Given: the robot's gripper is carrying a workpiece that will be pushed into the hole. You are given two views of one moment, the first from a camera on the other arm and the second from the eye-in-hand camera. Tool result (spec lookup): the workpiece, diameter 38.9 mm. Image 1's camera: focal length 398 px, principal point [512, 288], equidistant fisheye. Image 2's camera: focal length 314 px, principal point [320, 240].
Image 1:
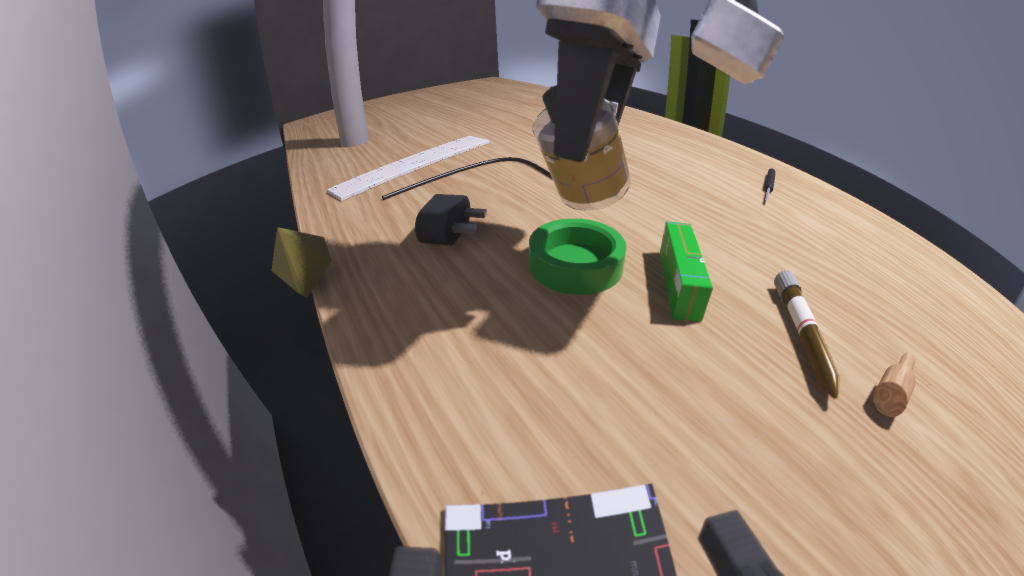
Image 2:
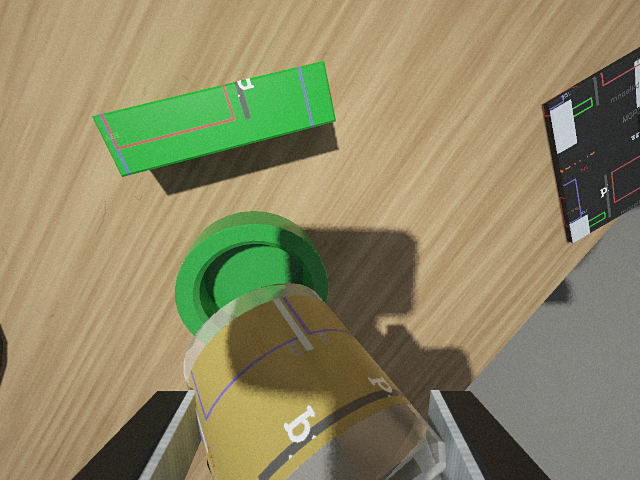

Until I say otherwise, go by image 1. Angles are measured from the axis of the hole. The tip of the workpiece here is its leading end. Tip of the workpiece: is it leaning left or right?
Right.
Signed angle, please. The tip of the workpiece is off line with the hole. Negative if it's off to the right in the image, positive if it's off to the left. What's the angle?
-16°
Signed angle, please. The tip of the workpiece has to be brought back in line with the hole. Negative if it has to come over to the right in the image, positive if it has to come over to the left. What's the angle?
16°
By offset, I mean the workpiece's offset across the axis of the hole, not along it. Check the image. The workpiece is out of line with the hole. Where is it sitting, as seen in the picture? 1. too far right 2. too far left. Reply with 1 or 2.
1
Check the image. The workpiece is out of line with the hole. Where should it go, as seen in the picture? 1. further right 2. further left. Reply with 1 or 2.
2
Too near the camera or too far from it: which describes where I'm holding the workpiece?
Too near the camera.
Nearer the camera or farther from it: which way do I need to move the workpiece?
Farther from it.
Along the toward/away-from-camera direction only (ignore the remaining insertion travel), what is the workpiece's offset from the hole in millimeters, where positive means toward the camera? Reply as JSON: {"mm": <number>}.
{"mm": 3.1}
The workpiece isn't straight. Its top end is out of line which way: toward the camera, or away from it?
toward
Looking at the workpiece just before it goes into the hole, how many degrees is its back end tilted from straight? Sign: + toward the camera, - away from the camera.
+18°
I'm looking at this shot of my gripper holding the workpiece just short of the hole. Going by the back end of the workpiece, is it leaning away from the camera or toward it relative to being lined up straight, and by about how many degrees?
Toward the camera, 18°
